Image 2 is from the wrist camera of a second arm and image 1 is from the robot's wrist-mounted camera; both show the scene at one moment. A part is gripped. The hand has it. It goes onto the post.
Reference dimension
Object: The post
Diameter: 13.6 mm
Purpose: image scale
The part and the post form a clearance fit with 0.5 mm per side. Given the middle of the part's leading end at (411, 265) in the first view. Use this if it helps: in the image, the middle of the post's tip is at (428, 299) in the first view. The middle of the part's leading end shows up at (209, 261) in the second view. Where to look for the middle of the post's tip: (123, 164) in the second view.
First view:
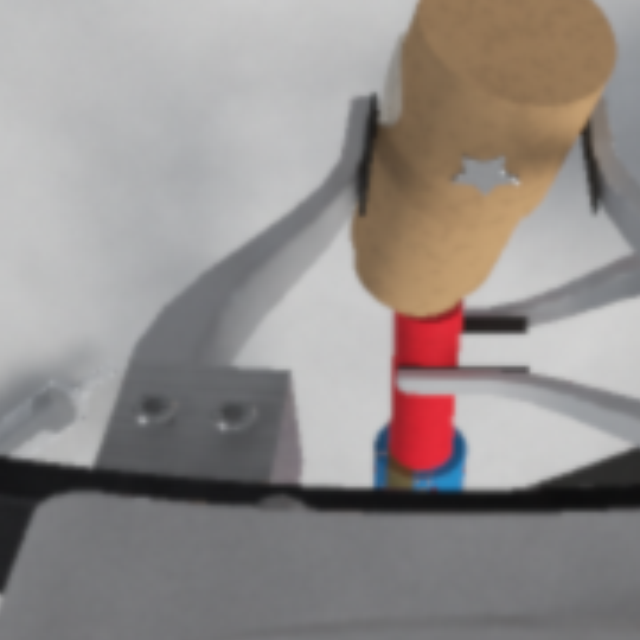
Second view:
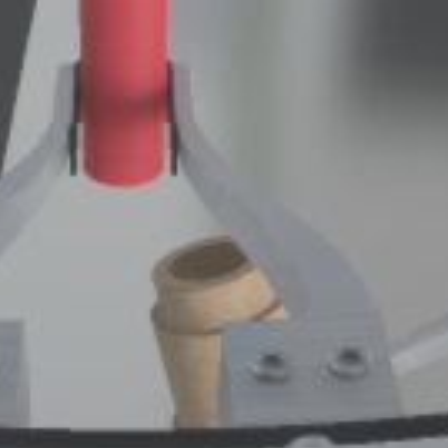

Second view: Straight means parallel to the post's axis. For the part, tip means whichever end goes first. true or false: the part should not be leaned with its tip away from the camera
true
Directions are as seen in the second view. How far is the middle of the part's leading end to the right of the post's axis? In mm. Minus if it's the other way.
14.8
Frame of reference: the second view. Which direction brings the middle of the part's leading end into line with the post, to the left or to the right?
Left
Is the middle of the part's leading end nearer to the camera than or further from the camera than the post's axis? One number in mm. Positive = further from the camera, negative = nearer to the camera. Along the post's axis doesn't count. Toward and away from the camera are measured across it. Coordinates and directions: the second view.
4.0
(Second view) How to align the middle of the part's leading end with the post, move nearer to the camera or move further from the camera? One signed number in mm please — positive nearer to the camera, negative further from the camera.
4.0
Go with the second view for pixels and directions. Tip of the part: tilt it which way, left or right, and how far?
14.2° to the right
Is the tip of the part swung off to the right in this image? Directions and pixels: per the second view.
No.
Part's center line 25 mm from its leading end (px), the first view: (449, 183)
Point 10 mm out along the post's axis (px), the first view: (430, 263)
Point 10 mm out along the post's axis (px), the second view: (123, 214)
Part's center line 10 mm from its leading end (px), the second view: (221, 308)
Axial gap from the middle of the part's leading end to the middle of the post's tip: 23.0 mm
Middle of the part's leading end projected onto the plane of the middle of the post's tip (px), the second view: (214, 153)
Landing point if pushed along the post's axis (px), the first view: (408, 353)
